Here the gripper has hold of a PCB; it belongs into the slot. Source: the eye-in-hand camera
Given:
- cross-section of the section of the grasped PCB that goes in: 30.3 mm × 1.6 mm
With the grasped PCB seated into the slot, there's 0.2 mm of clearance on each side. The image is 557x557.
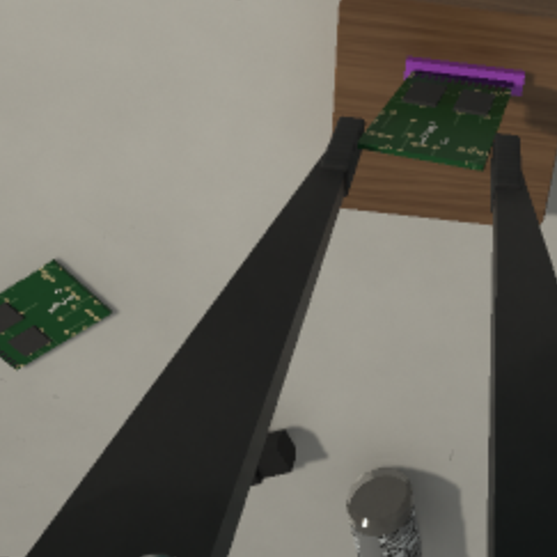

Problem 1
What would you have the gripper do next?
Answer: Swing the PCB's tail end 8.4° to the right and 5.3° away from the viewer, pivoting on its tip. Shift the PCB 0.8 mm to the right and 0.7 mm away from the viewer. Then slide it straight in.
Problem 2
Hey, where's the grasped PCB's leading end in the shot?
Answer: (461, 82)
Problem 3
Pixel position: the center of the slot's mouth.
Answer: (464, 78)
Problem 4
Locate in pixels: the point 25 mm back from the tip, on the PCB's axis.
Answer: (444, 112)
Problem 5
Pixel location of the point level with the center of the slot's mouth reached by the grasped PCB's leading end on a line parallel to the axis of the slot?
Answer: (462, 76)
